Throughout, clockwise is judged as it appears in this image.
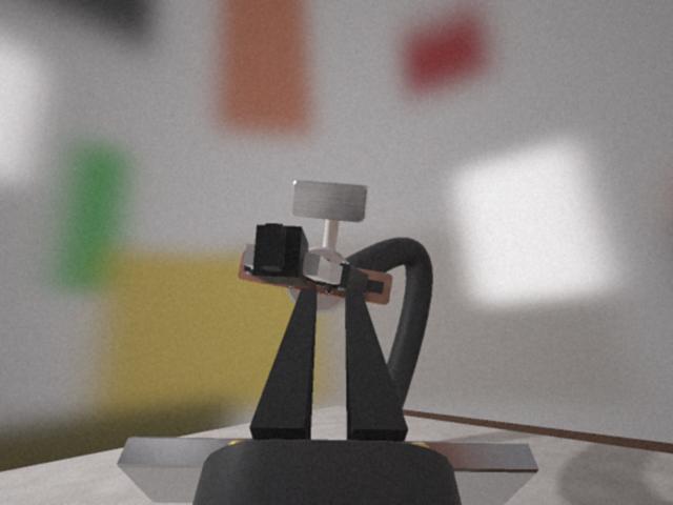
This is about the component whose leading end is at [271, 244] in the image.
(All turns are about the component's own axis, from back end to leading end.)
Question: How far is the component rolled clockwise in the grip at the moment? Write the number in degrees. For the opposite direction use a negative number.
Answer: -8
